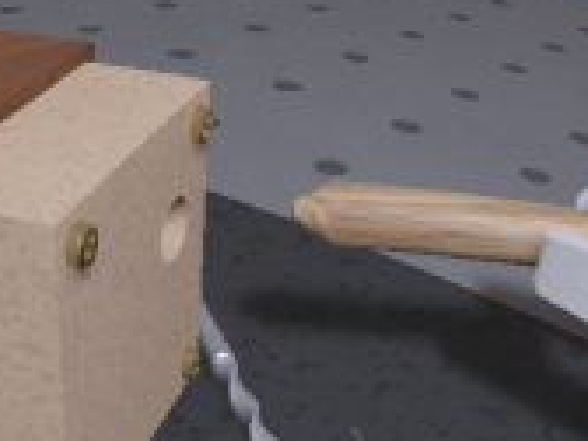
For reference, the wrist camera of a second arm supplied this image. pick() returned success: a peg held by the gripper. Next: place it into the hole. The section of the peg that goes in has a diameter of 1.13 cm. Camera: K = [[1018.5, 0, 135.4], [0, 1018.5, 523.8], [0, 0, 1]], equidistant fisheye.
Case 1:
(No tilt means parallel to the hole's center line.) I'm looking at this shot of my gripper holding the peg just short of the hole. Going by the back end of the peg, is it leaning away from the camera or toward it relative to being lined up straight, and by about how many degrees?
Away from the camera, 15°

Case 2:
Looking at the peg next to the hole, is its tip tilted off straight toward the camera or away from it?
Its tip is tilted off toward the camera.

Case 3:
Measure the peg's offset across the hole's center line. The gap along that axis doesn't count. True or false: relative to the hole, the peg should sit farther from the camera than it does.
False

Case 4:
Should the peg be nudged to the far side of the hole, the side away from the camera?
No

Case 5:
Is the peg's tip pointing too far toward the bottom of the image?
Yes

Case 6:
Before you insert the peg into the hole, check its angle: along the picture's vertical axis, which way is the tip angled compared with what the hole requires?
Down

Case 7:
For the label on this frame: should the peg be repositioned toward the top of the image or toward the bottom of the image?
Bottom

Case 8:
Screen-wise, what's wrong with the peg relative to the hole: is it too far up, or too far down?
It's too far up on the screen.
